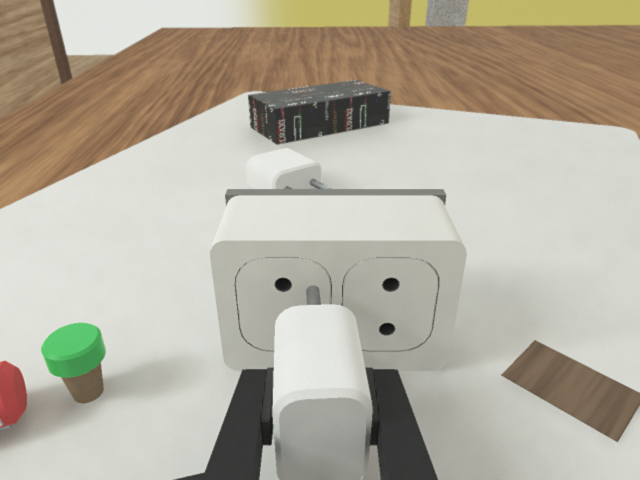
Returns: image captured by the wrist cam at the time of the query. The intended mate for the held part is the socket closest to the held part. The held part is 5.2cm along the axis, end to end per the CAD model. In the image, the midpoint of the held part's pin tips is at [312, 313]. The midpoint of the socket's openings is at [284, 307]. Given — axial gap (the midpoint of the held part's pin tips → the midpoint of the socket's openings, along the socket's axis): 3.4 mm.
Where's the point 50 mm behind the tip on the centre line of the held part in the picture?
[322, 440]
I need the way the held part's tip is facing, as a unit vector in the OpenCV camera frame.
[-0.06, -0.50, 0.86]
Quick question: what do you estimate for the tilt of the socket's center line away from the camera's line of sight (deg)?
38 deg
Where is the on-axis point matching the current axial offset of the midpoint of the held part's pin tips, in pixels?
[283, 313]
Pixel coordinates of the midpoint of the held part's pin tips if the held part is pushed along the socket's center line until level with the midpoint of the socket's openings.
[313, 306]
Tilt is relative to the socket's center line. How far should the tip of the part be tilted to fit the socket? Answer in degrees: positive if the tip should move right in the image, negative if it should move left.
+3°
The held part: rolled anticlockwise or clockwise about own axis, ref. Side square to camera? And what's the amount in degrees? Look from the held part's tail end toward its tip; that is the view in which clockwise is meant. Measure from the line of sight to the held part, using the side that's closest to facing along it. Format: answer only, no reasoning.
clockwise, 3 deg
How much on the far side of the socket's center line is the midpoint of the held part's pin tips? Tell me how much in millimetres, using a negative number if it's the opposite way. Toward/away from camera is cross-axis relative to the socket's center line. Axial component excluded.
-1.0
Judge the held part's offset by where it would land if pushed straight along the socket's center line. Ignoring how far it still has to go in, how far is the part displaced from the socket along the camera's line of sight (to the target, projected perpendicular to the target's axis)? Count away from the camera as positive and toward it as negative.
-1.0 mm
